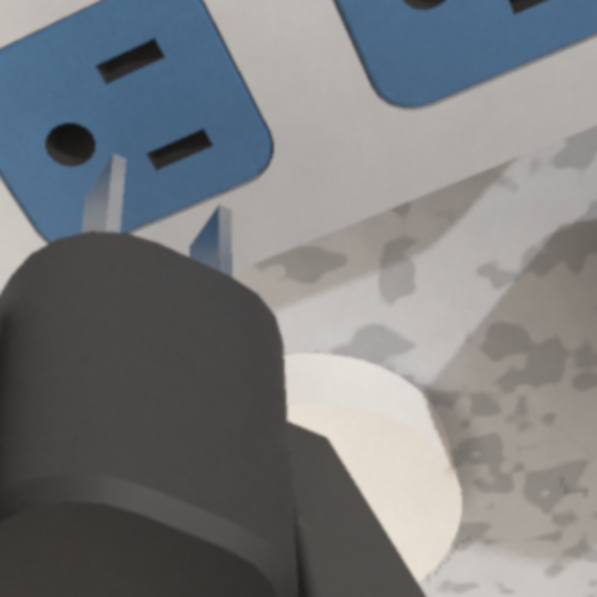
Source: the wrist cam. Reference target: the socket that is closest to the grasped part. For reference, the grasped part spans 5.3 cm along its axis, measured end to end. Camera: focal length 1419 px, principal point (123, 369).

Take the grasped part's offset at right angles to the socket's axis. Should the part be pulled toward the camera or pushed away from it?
pulled

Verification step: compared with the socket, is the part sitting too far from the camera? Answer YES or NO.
YES

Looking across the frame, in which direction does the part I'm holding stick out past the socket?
To the right.

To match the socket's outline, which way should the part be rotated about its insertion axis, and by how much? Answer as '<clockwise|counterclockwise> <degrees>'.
clockwise 35

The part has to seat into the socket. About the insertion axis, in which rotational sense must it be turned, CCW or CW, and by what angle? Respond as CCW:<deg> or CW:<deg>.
CW:35

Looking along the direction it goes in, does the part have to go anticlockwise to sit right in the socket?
No

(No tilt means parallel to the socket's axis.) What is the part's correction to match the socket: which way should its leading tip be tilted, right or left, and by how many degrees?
Left, 3 degrees

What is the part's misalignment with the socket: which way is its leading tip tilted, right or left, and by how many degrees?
Right, 3 degrees

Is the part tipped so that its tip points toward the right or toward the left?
Its tip points toward the right.
